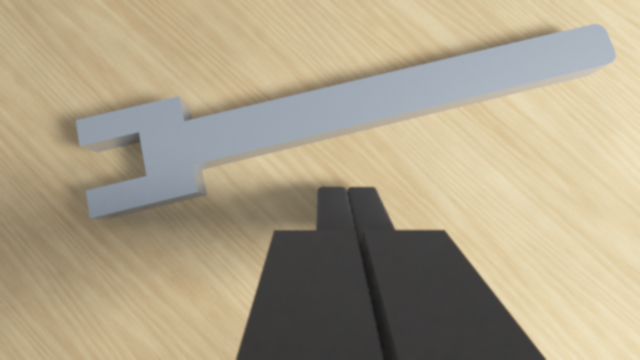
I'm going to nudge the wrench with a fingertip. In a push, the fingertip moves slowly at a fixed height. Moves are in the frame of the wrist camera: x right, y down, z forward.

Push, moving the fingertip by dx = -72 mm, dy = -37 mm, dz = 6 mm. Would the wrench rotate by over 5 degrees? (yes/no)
yes

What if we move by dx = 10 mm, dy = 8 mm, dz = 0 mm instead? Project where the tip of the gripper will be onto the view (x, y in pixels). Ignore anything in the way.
(371, 225)
